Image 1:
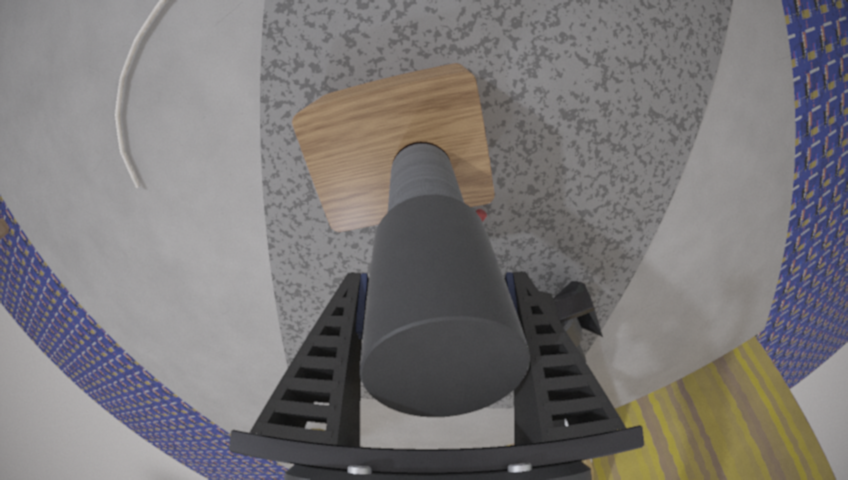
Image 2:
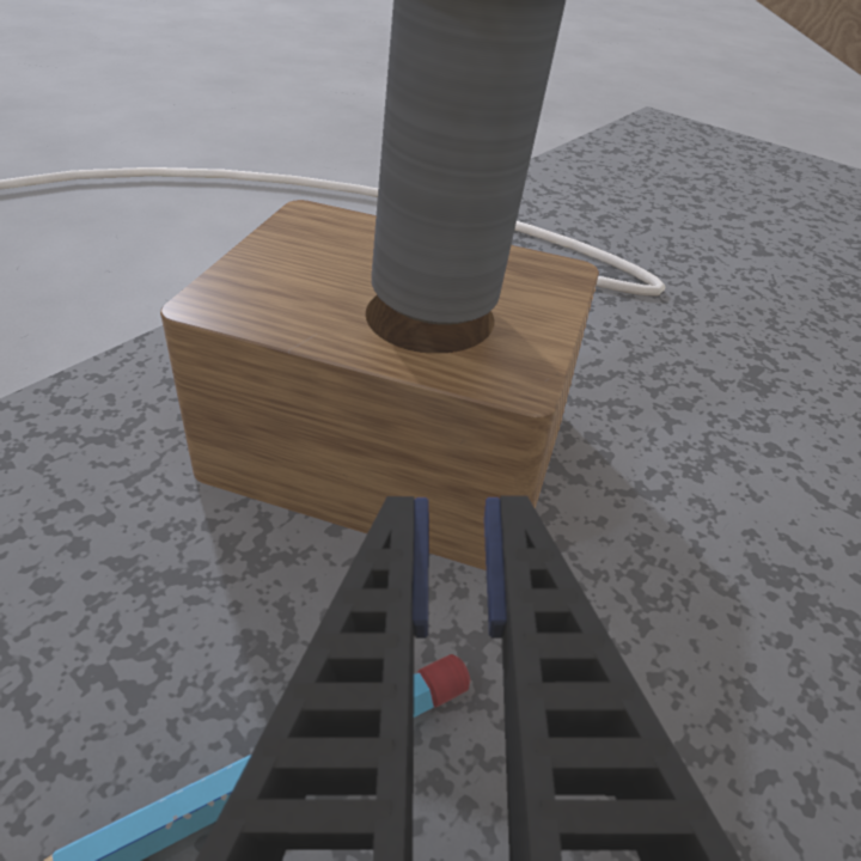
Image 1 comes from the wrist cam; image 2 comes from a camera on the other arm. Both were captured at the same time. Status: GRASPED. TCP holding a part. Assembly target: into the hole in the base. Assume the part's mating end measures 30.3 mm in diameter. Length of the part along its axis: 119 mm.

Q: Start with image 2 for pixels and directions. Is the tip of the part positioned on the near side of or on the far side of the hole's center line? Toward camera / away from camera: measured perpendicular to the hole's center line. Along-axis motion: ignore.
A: Far side

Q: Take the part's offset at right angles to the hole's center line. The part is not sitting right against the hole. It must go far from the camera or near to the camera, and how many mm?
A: Near to the camera, by 1.2 mm.

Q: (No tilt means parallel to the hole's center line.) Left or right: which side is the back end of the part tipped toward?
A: Right

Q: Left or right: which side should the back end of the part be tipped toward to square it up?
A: Left

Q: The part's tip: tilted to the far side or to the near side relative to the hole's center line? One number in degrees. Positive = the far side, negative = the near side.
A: 1
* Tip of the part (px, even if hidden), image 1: [421, 171]
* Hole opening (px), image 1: [421, 169]
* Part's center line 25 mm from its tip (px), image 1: [424, 193]
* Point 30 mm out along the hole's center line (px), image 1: [420, 195]
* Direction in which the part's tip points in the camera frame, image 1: [-0.05, -0.54, 0.84]
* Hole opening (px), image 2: [430, 315]
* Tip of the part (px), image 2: [434, 292]
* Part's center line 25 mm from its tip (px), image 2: [450, 191]
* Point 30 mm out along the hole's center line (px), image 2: [440, 195]
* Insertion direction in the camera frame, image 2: [-0.07, 0.75, 0.66]
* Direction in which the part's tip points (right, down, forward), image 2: [-0.13, 0.72, 0.68]
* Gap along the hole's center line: 5.9 mm
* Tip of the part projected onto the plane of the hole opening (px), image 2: [433, 313]
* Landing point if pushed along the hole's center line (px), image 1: [421, 167]

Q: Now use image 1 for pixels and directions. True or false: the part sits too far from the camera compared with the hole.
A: False

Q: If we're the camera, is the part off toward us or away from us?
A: toward us
